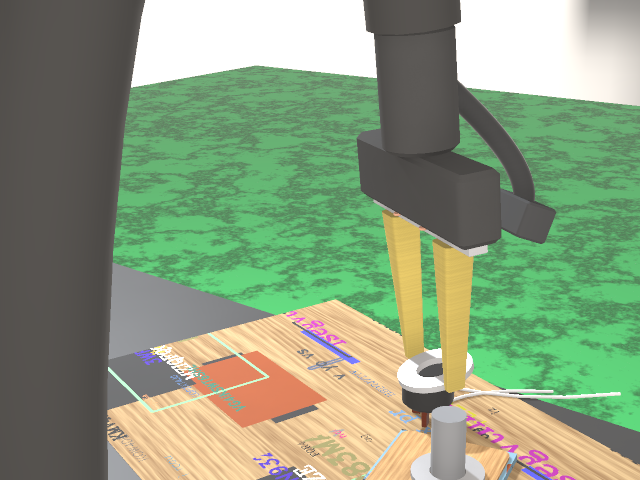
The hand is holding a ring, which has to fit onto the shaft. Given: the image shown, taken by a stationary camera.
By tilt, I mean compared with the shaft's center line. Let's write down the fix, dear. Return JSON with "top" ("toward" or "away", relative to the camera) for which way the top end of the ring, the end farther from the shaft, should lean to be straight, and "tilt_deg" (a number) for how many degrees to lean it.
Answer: {"top": "away", "tilt_deg": 3}
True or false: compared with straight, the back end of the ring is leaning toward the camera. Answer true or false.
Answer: true
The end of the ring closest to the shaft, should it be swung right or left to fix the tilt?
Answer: It should be swung left.
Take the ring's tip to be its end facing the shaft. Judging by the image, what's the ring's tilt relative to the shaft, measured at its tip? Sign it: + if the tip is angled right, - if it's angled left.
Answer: 14°
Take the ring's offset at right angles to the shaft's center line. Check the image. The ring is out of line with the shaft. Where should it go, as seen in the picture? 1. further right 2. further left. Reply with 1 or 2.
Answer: 1
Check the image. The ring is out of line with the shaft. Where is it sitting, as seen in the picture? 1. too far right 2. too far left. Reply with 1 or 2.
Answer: 2
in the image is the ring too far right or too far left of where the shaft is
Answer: too far left
